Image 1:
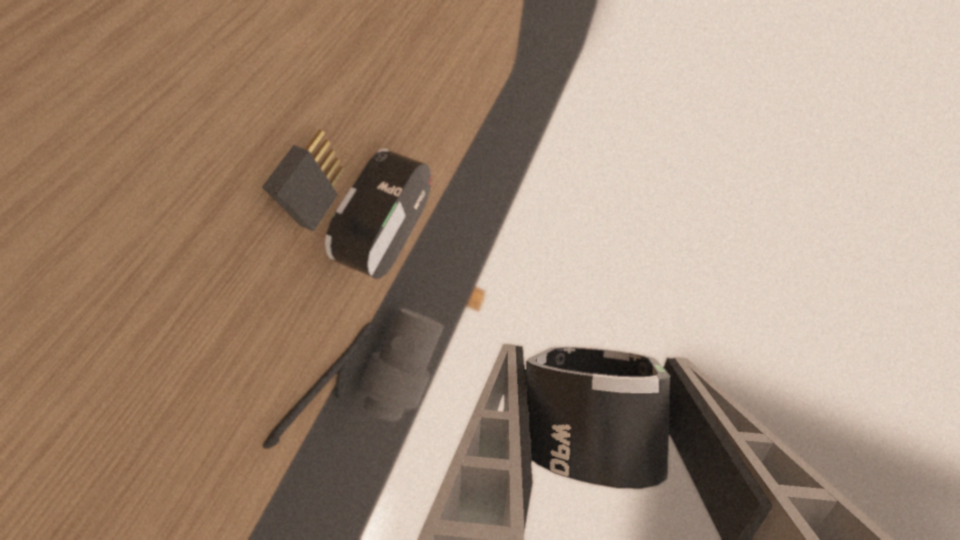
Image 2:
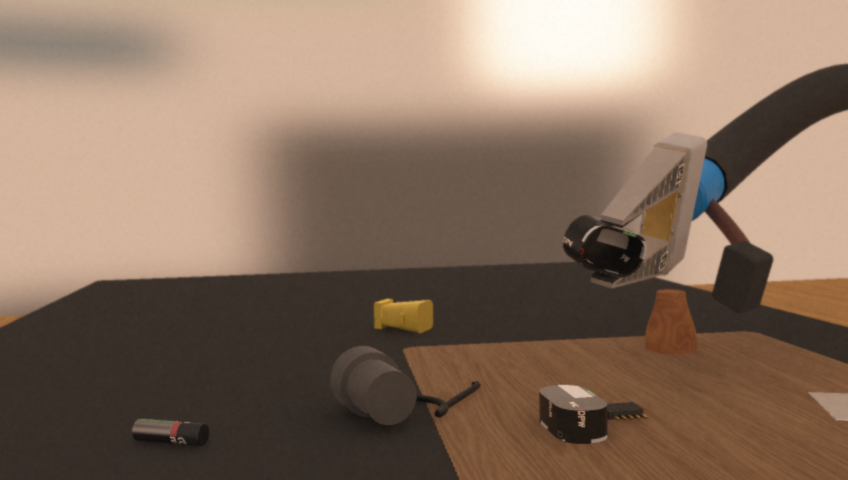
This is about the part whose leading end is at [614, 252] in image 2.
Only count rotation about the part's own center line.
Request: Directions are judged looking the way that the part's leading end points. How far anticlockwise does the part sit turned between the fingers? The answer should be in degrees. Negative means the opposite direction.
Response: 20
